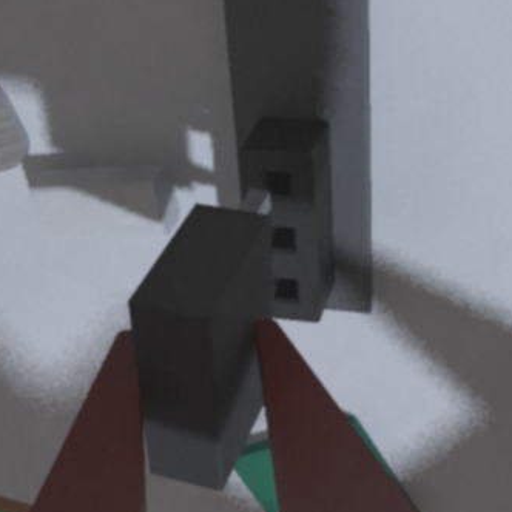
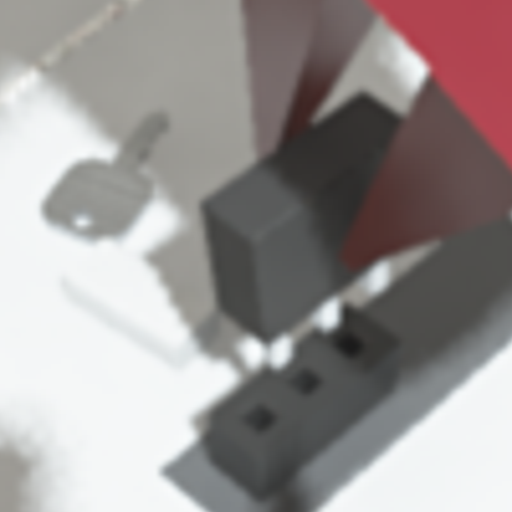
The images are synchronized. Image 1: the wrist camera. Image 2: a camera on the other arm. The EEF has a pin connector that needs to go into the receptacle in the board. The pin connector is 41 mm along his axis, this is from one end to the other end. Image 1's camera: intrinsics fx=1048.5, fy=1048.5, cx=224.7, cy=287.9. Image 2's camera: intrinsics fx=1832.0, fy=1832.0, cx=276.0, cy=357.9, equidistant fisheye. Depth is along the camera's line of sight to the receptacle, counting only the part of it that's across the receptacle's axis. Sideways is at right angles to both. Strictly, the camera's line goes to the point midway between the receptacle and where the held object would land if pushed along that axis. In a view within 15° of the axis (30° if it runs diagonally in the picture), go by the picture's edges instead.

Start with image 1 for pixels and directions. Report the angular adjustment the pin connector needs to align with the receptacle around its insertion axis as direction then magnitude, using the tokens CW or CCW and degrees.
CCW 4
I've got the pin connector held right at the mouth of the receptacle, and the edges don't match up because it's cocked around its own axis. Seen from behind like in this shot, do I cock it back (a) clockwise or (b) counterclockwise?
b
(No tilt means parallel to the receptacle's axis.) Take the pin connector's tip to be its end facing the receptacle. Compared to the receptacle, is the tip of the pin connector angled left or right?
Right.
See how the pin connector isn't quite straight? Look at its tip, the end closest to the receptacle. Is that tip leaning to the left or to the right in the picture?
Right
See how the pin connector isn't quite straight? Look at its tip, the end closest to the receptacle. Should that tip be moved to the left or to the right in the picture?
Left
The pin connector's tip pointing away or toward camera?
toward
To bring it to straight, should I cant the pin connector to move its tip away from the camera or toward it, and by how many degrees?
Tip away from the camera, 4°
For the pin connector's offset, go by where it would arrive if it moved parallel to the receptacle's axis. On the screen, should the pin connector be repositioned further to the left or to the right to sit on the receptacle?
It should be repositioned further to the right.
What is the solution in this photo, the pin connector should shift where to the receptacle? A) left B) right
B
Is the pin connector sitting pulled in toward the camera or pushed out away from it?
Pulled in toward the camera, 4.4 mm.
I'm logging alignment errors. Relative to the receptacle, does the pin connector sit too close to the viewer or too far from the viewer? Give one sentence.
It sits too close to the viewer.
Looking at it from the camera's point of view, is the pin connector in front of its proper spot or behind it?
front
